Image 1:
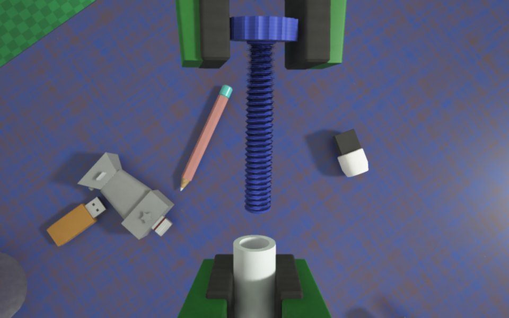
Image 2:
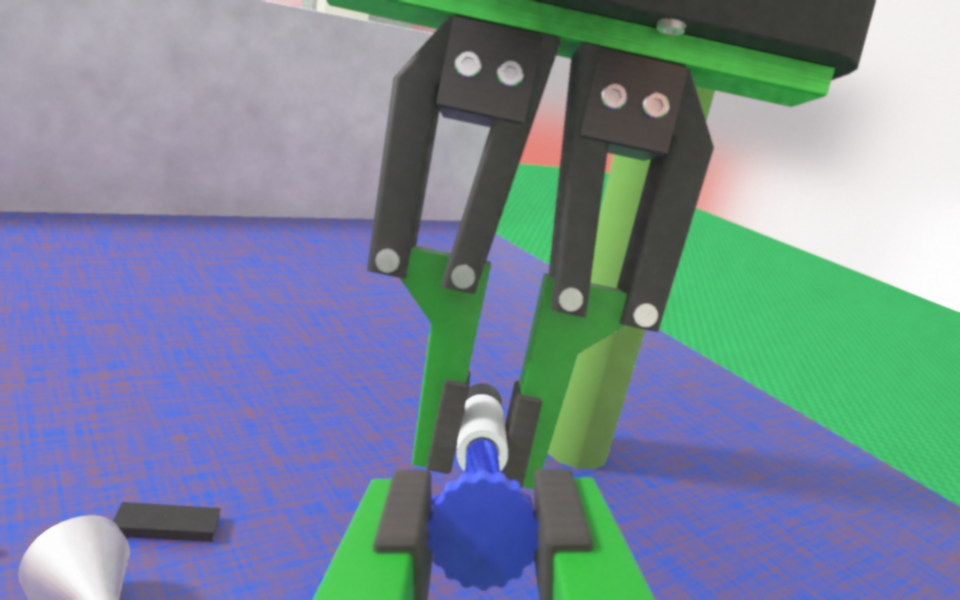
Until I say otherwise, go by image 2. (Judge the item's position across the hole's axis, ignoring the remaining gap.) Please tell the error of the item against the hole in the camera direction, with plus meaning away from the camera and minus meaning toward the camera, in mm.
-3.1 mm
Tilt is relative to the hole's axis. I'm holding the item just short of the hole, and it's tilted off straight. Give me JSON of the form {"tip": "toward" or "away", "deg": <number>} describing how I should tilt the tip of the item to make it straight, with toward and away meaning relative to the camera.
{"tip": "toward", "deg": 5}
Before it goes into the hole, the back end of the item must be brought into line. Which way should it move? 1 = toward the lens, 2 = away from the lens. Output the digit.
2
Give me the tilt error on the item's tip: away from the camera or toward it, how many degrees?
Away from the camera, 5°
